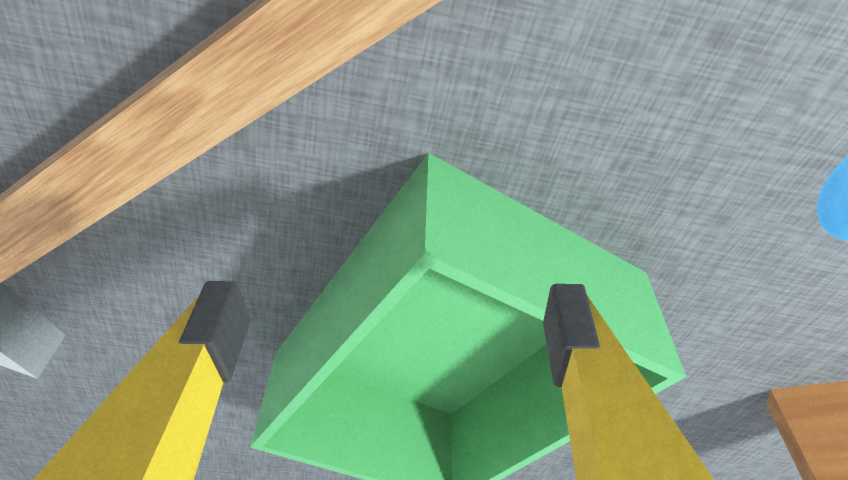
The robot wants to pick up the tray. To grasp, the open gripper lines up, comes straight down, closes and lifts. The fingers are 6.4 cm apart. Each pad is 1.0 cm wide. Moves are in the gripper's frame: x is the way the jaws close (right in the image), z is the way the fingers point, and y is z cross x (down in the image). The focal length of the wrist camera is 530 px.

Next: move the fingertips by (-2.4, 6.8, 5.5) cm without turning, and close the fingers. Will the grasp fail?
No.
